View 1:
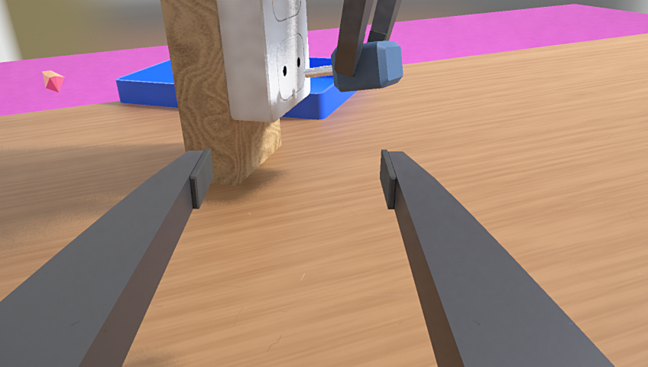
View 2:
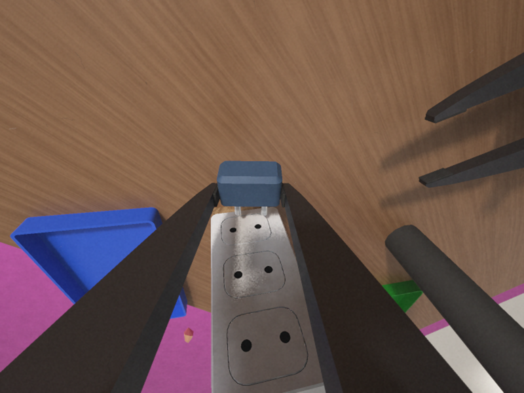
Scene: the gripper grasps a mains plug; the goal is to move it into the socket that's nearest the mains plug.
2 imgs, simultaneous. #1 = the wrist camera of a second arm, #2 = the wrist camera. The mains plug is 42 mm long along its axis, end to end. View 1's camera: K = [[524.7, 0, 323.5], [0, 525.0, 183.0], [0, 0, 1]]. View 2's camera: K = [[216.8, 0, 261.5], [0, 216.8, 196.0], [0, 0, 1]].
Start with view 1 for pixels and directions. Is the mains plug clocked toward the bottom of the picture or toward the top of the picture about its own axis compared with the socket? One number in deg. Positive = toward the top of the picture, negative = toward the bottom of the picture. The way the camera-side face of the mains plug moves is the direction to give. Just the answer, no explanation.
10
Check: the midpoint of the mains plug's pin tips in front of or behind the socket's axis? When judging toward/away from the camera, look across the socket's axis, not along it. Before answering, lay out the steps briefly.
View 1: tip at (312, 72), socket at (291, 66)
View 2: tip at (251, 213), socket at (245, 228)
Let g be the gap along the axis, d the offset away from view 1's camera, and s the offset downward in view 1
s ≈ 2.5 mm
In view 1 it looks 10.2 mm out along the axis: 0.93 g + 0.37 d = 10.2
In view 2 it looks 4.8 mm across the axis (right is positive): -0.98 d + 0.17 s = 4.8
Solving: g = 12.7 mm, d = -4.5 mm
Answer: in front
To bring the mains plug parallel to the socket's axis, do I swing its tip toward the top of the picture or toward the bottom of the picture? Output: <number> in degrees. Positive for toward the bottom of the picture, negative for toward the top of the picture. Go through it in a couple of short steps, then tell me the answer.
Tip at (312, 72)
30 mm back along its center line: (370, 65)
If it were straight, that would be at (371, 74)
The difference has a component of 9.1 px toward the top of the picture
At about 2.15 px/mm, that's 9.1 / 2.15 = 4.2 mm
Its back end leans asin(4.2 / 30) = 8° that way, so its tip points toward the bottom of the picture
Answer: -8
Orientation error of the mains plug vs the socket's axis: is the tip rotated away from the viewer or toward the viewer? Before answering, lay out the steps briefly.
Tip at (312, 72)
30 mm back along its center line: (370, 65)
If it were straight, that would be at (371, 74)
The difference has a component of 0.5 px toward the viewer
At about 0.49 px/mm, that's 0.5 / 0.49 = 1.0 mm
Its back end leans asin(1.0 / 30) = 2° that way, so its tip points away from the viewer
Answer: away
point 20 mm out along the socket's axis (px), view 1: (329, 67)
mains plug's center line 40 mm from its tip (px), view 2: (250, 170)
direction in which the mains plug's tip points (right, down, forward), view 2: [-0.02, 0.70, 0.71]
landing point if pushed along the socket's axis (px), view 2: (251, 226)
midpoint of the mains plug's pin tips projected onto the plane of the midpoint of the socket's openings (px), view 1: (288, 71)
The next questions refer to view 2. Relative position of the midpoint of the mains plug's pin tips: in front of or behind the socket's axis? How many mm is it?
behind, 1.8 mm
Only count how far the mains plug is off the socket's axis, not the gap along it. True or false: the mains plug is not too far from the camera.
False
